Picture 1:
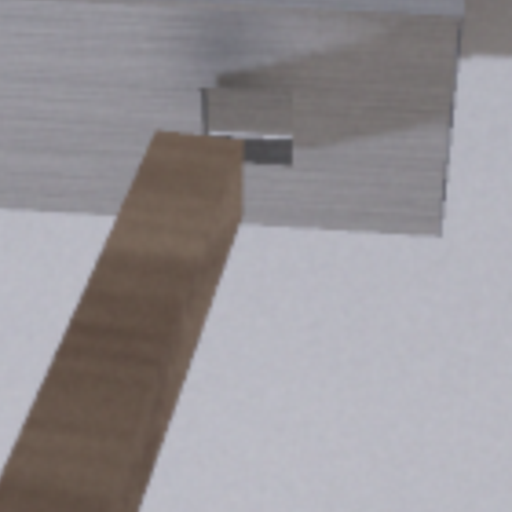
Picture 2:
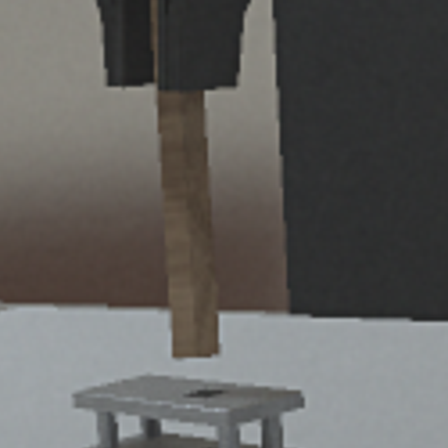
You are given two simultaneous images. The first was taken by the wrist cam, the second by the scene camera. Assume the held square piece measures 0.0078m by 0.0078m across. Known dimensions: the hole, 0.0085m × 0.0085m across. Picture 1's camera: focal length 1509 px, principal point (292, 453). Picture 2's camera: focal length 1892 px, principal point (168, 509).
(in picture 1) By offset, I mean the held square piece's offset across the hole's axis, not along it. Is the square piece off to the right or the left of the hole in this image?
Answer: The left
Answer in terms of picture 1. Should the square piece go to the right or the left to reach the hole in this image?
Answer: The right
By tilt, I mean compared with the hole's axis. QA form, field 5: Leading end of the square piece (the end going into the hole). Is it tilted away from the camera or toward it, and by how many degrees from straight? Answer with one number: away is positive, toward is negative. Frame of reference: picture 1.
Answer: 4°
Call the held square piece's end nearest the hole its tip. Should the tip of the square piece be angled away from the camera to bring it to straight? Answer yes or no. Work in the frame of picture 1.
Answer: no
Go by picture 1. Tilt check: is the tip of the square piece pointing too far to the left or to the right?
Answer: right
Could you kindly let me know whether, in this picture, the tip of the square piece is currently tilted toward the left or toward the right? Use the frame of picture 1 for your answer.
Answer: The tip is tilted toward the right.
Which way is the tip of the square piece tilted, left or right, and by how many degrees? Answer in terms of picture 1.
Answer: Right, 6 degrees
